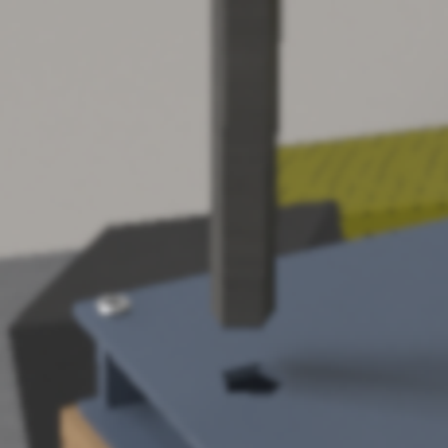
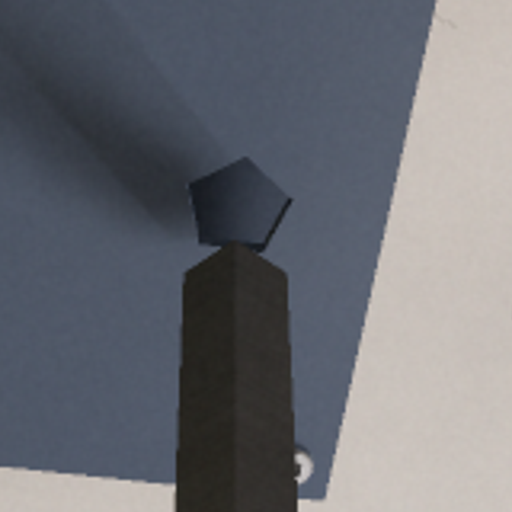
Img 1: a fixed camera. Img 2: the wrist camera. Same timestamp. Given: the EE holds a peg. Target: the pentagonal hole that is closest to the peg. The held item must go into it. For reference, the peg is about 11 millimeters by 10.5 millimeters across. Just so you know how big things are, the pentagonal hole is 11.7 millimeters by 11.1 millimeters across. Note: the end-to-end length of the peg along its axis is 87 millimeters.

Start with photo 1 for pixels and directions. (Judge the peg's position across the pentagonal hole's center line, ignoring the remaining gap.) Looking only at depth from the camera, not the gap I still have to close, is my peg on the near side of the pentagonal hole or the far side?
It's on the far side.

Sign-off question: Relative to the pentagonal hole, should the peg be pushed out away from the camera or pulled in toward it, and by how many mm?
In toward the camera, 3.7 mm

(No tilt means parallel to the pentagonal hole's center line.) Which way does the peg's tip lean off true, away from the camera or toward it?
Toward

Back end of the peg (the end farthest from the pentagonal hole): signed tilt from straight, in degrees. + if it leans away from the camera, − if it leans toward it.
2°

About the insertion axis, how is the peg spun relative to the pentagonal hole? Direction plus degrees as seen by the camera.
CCW 10°

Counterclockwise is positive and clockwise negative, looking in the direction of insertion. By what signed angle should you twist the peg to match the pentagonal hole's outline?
-10°

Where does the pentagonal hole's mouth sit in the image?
(253, 379)

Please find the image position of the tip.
(242, 318)

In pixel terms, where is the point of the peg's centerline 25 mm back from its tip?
(244, 177)

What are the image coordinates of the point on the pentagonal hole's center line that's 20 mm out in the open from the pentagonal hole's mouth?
(253, 271)

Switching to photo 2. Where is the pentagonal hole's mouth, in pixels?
(237, 208)

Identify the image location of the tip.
(235, 284)

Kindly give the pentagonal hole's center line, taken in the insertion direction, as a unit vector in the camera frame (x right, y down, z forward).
[-0.10, -0.66, 0.75]

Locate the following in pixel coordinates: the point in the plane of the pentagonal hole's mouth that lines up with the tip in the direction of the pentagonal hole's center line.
(232, 241)

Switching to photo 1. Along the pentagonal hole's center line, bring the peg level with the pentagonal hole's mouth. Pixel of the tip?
(242, 368)

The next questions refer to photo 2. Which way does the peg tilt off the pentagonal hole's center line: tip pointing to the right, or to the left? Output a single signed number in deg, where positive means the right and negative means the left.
2

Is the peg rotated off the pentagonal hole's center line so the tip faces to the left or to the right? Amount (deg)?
2° right

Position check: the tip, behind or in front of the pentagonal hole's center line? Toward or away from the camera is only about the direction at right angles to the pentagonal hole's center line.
Behind

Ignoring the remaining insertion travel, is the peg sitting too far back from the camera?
Yes.
